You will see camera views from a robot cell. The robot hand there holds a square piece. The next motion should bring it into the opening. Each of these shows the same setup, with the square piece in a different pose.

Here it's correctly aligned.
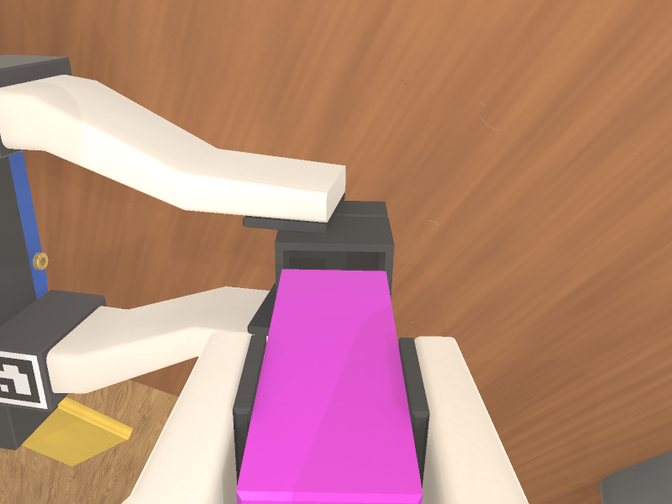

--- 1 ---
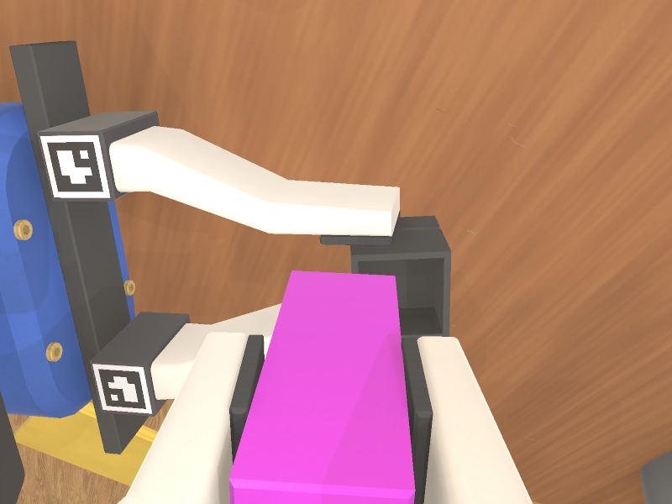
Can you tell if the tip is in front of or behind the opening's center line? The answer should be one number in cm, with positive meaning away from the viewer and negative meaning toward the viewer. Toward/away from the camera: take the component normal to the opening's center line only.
-1.05
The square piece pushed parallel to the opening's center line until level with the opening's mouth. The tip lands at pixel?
(341, 262)

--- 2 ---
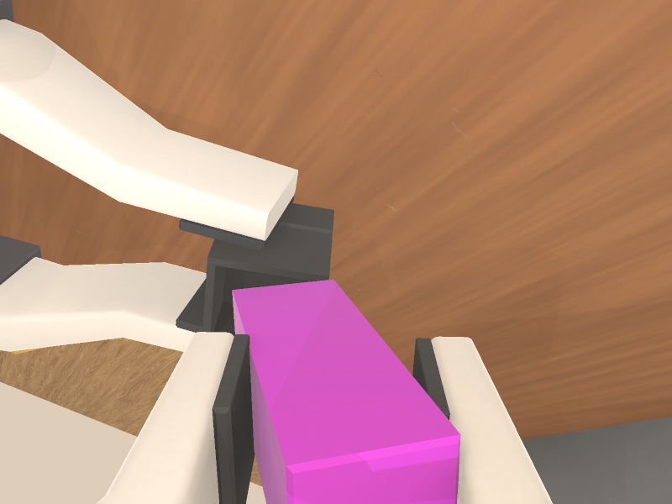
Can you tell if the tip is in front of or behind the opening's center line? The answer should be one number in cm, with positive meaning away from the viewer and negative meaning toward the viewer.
-0.13
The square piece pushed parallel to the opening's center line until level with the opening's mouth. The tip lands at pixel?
(288, 313)

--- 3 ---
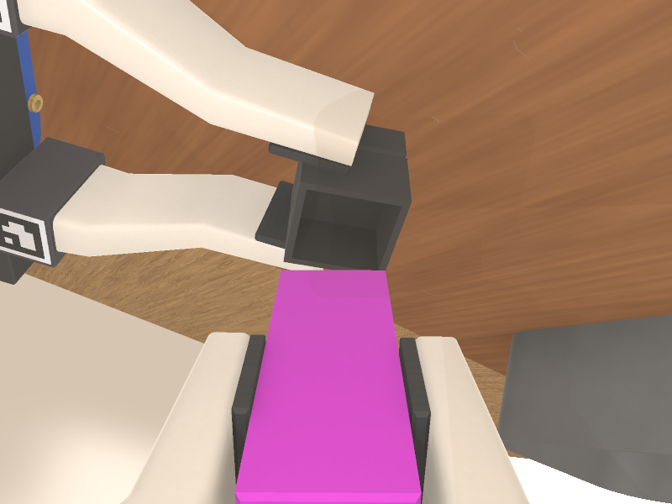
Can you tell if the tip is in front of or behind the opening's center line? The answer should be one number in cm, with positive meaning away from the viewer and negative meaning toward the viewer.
0.09
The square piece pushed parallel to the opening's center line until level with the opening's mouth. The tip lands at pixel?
(336, 236)
